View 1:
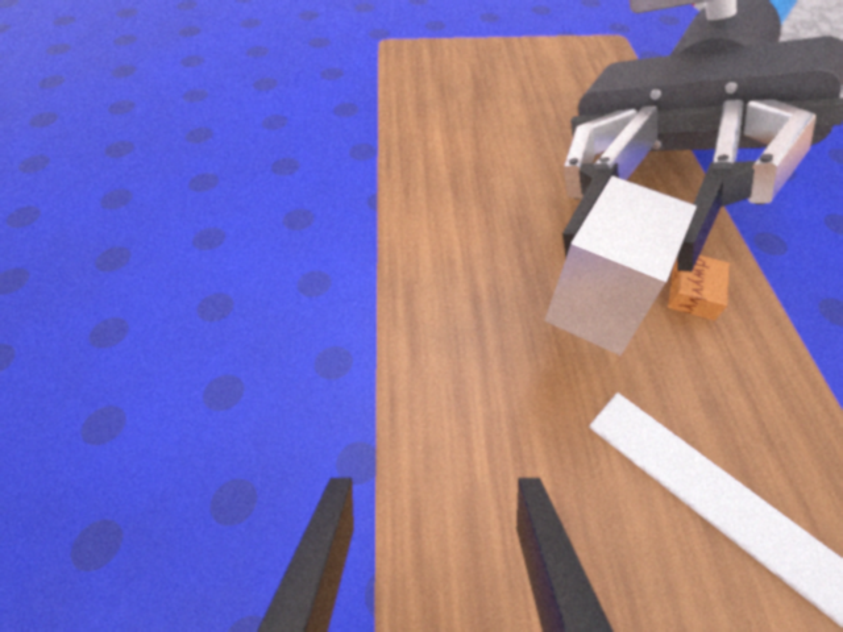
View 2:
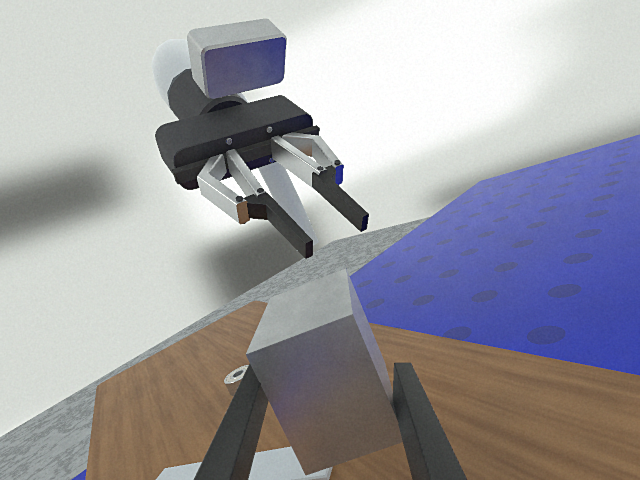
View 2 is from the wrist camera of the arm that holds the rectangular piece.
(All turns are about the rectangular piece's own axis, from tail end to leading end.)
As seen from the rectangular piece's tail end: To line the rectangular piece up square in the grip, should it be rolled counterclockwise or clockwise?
clockwise
